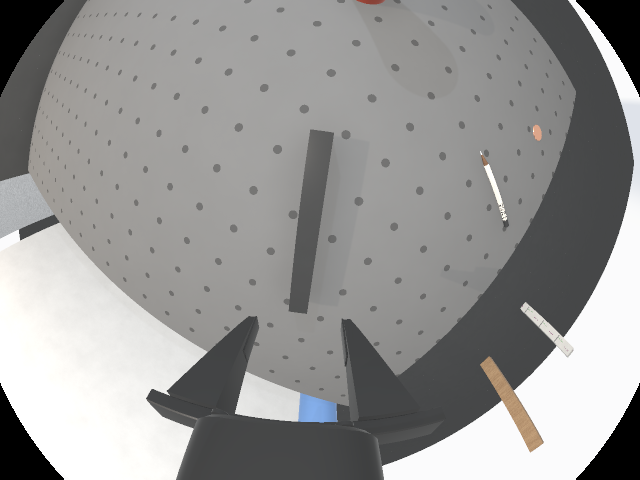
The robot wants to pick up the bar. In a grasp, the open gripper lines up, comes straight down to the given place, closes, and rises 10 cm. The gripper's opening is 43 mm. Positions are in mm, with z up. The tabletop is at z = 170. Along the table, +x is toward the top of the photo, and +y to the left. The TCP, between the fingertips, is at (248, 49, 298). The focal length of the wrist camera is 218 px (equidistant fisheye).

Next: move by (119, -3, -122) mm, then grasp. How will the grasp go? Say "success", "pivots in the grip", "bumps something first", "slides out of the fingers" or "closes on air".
closes on air

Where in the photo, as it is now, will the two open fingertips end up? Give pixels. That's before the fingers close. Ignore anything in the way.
(288, 121) and (334, 121)

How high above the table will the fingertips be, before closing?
6 mm

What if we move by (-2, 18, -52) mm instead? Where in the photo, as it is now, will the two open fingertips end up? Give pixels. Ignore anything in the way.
(252, 277) and (309, 278)

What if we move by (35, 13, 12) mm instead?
(210, 272) and (313, 277)

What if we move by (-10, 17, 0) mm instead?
(232, 332) and (307, 337)

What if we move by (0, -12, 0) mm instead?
(279, 323) and (363, 323)
